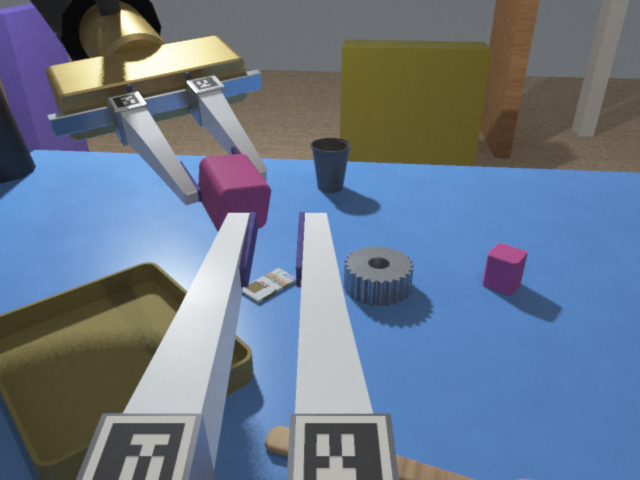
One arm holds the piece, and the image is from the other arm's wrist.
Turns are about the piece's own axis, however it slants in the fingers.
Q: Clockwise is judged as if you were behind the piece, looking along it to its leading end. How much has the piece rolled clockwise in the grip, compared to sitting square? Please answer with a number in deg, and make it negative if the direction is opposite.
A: -11
